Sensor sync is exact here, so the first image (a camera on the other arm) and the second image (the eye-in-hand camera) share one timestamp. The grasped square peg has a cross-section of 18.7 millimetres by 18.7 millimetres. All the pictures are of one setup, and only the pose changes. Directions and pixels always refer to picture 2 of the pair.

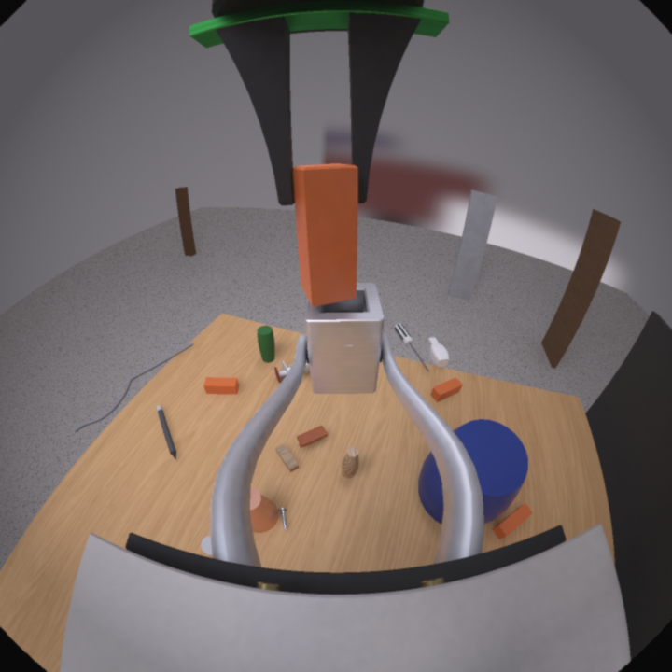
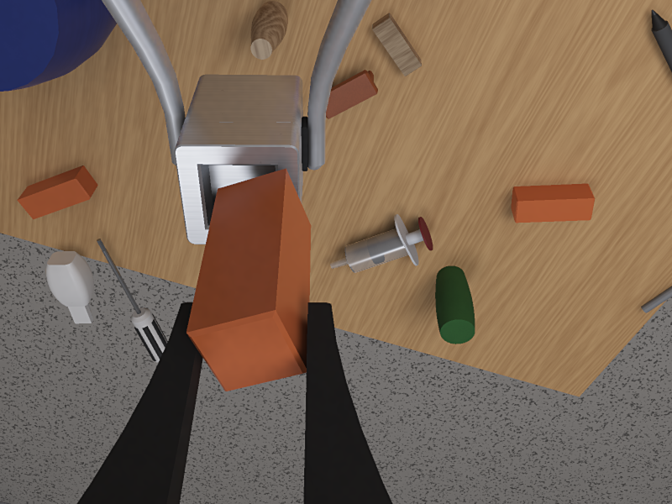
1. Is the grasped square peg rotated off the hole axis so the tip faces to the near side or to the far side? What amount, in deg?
Near side, 1 degree
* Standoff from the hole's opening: 0.3 cm

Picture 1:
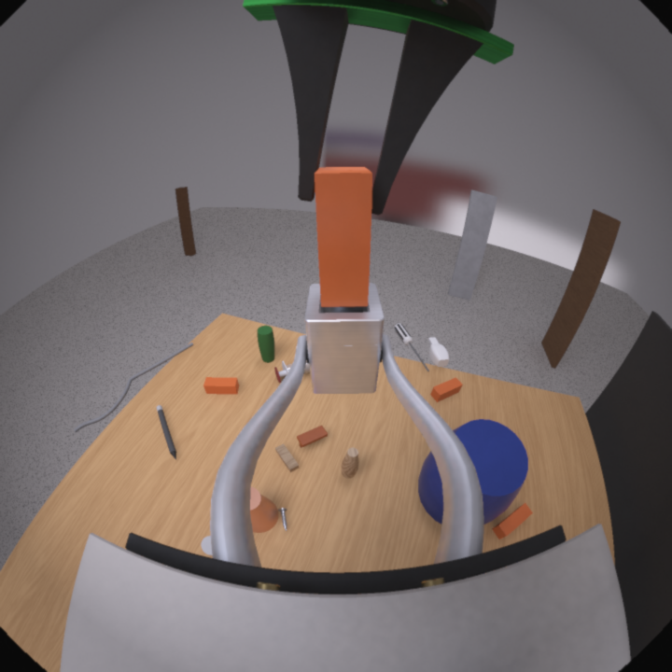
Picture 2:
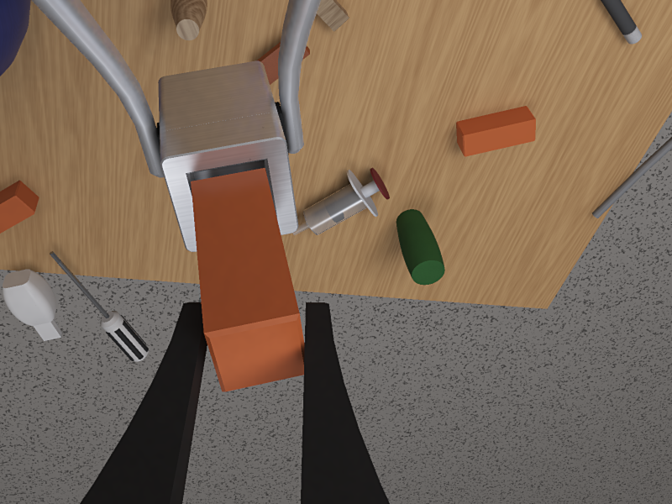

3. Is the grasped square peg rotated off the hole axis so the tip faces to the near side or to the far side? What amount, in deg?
0 degrees
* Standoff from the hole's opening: 0.1 cm

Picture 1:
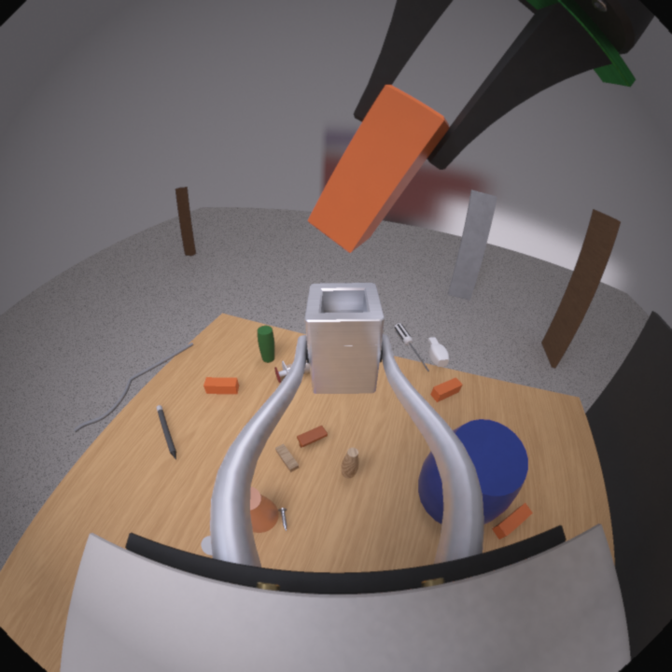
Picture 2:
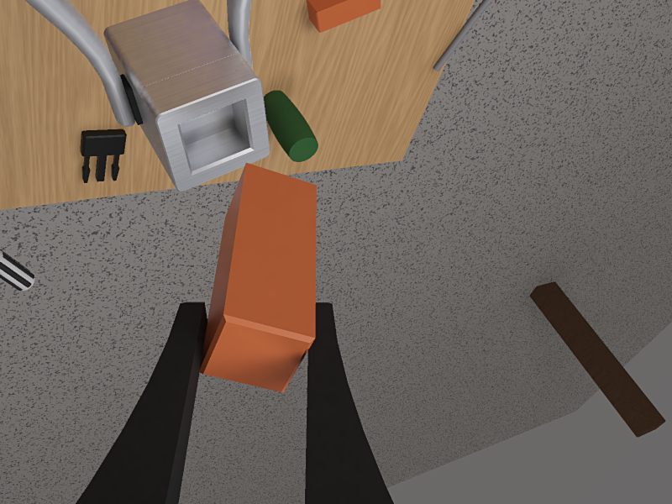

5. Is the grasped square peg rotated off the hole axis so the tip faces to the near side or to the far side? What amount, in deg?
Far side, 22 degrees
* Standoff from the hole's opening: 3.2 cm

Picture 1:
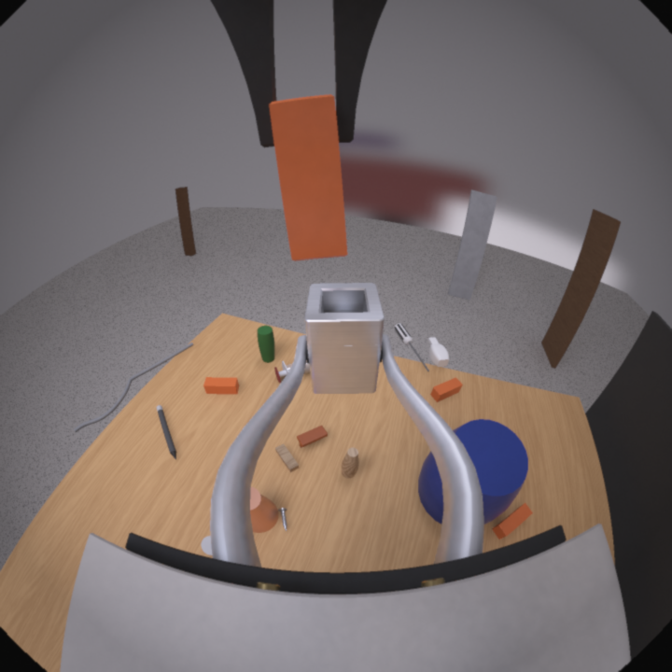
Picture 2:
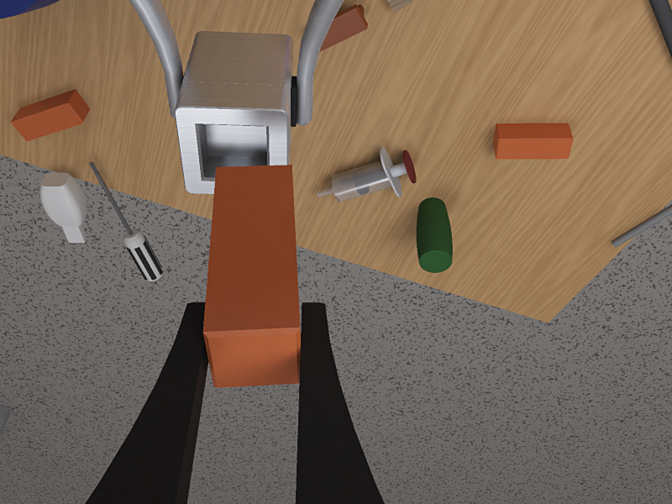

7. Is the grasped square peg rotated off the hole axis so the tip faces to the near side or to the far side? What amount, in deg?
Far side, 1 degree
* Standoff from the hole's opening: 2.6 cm

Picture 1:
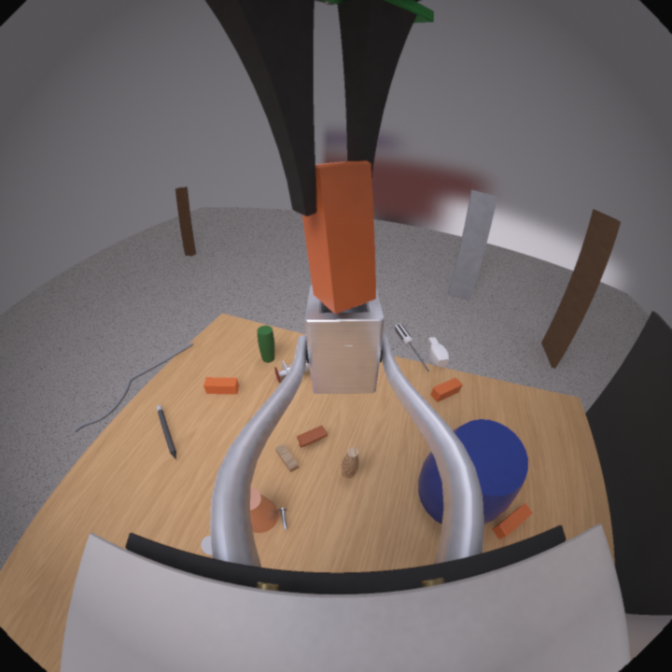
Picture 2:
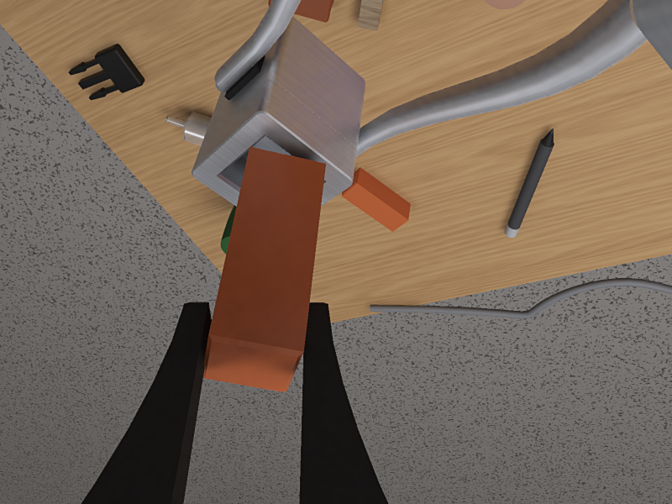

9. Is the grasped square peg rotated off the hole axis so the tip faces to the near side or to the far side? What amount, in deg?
Near side, 3 degrees
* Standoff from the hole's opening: 0.4 cm

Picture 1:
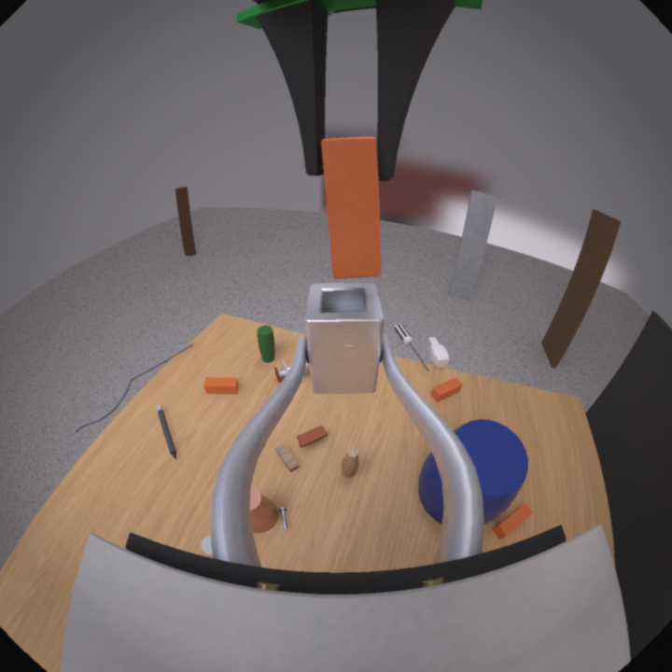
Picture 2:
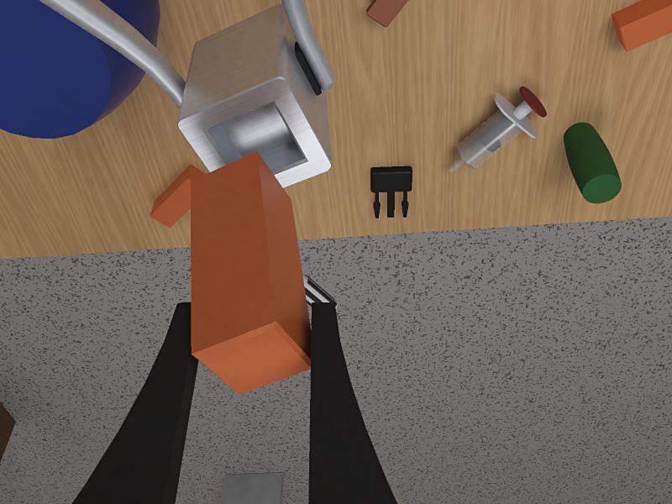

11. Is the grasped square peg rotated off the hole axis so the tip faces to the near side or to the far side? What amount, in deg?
Near side, 4 degrees
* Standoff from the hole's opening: 1.2 cm
